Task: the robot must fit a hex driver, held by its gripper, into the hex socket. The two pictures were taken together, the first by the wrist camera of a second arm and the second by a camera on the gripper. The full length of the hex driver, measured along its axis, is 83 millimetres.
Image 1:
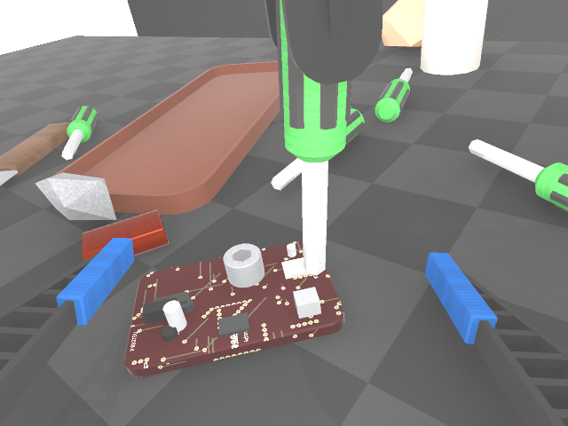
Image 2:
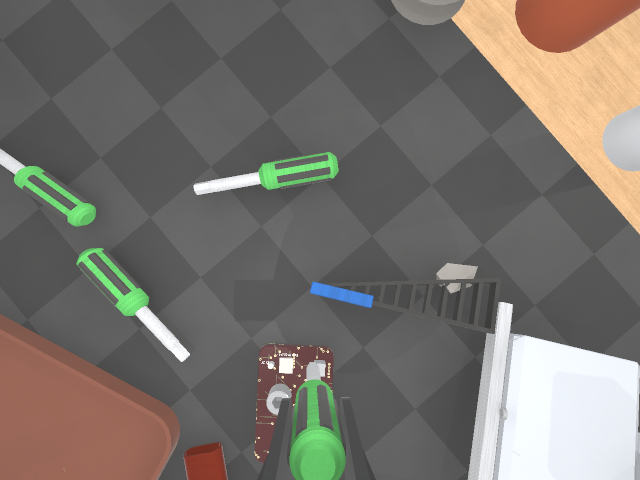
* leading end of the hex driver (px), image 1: [314, 268]
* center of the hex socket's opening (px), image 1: [241, 254]
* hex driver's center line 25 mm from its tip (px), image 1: [314, 198]
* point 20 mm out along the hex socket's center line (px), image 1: [230, 205]
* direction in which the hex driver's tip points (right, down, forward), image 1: [0.04, 0.83, 0.56]
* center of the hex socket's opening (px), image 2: [278, 403]
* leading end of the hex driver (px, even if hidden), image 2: [312, 367]
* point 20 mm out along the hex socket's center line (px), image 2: [272, 424]
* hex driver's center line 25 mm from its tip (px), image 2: [313, 384]
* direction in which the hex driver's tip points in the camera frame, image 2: [-0.03, 0.11, 0.99]
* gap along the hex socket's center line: 3.1 mm
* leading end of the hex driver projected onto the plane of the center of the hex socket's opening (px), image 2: [313, 365]
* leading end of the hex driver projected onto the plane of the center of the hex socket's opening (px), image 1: [315, 276]
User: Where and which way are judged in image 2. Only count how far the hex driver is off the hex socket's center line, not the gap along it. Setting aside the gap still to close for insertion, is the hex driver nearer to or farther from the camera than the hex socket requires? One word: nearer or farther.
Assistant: nearer
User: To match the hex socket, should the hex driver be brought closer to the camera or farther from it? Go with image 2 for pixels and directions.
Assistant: Farther
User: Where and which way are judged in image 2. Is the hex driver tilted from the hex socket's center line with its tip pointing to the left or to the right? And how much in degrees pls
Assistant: 1° left
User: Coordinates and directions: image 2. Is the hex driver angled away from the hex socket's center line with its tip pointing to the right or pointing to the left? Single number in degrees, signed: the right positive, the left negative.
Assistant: -1
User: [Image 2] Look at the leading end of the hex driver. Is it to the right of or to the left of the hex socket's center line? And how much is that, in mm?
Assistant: 15.7 mm right
